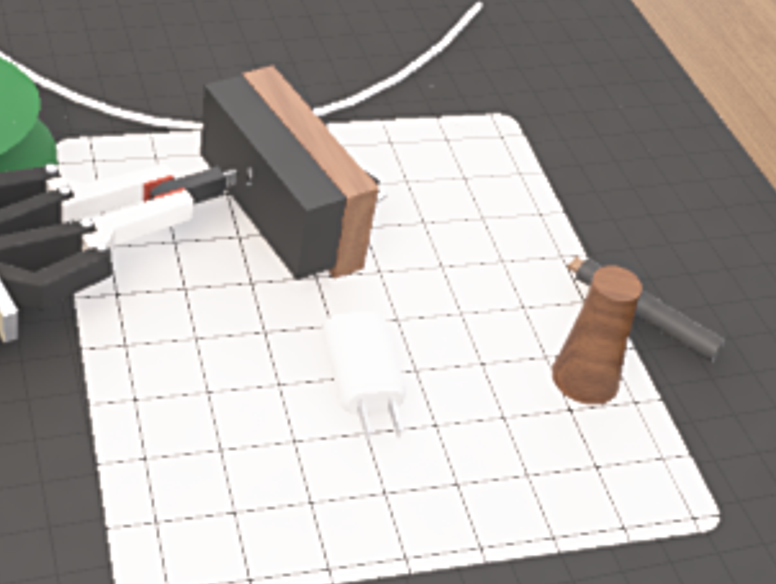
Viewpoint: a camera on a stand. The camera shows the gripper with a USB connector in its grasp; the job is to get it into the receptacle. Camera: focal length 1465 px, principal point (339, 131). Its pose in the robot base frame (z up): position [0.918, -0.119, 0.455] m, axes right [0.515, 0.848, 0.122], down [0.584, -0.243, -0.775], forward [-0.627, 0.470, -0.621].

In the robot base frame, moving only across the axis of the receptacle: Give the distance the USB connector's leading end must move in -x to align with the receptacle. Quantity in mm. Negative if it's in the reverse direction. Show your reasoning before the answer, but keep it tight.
Move down in the image ≈ 1.4 mm, along [0.71, 0.00, -0.70]
Move away from the camera ≈ -3.3 mm, along [-0.70, 0.00, -0.71]
x: 1.4 × 0.71 + -3.3 × -0.7 = 3.3 mm
Final answer: -3.3
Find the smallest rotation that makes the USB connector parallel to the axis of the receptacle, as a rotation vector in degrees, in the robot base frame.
[0, 0, 0]
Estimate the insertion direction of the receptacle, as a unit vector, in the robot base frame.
[0.00, 1.00, 0.00]
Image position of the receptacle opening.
(248, 176)
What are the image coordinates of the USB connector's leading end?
(235, 176)
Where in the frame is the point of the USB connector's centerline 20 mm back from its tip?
(195, 188)
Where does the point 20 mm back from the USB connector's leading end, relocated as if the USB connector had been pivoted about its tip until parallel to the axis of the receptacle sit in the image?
(195, 188)
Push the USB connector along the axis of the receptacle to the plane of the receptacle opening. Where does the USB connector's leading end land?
(245, 173)
